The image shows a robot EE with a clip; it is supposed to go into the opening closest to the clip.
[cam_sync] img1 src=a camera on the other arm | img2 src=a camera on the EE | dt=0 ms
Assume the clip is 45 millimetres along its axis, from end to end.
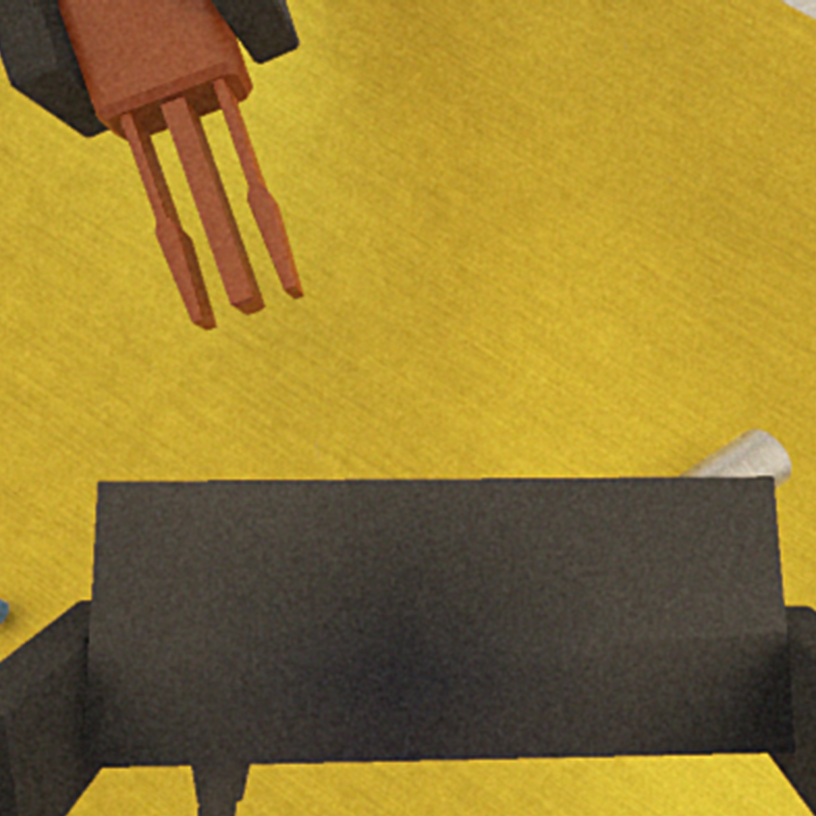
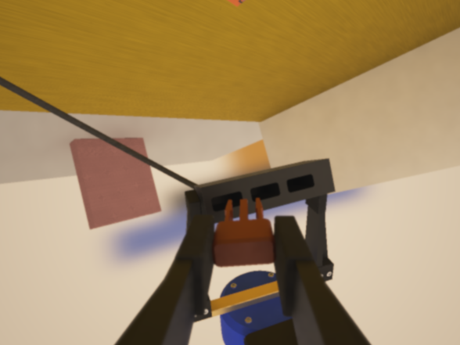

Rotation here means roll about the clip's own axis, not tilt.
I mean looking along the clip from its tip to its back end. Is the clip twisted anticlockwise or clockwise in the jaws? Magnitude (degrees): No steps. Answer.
clockwise, 5 deg
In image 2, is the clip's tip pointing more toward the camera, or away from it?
away
